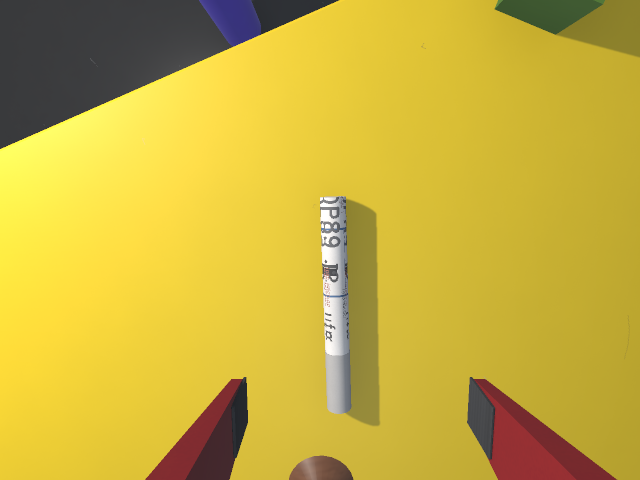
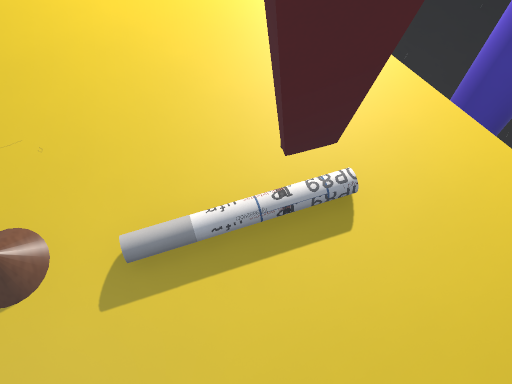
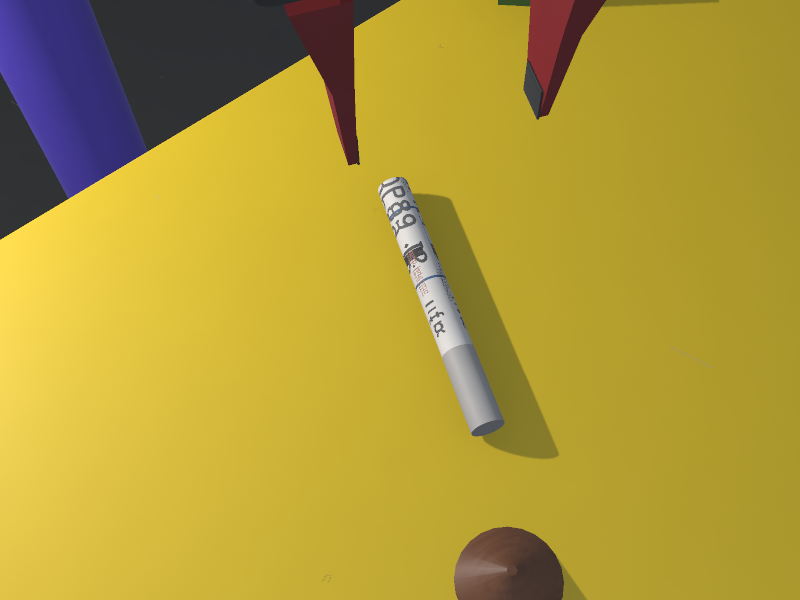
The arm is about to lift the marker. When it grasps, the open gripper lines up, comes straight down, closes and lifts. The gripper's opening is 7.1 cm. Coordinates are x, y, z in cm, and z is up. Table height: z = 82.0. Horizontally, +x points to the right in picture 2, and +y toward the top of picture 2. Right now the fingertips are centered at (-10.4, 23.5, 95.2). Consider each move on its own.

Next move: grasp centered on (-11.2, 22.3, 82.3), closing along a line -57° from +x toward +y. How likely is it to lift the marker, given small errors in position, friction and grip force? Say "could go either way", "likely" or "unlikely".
likely

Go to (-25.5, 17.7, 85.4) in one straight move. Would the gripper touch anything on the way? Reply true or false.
false

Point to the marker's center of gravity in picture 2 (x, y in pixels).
(242, 213)
